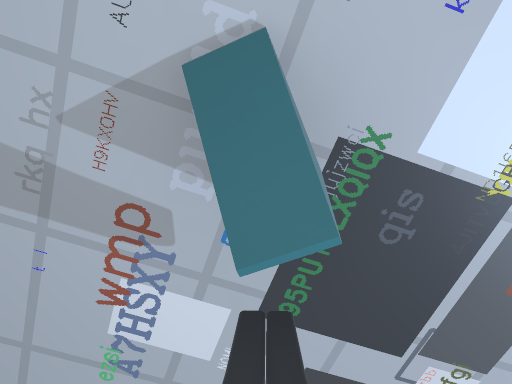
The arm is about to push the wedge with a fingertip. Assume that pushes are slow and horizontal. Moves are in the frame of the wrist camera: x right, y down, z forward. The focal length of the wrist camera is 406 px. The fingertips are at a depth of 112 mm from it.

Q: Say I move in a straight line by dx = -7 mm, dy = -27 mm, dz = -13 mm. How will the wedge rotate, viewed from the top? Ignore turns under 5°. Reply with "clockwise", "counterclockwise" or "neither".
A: clockwise

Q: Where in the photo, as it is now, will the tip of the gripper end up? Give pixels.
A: (238, 235)

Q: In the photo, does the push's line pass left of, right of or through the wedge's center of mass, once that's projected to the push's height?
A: Left of it

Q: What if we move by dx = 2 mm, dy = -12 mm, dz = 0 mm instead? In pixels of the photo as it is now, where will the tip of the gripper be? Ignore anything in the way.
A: (271, 285)
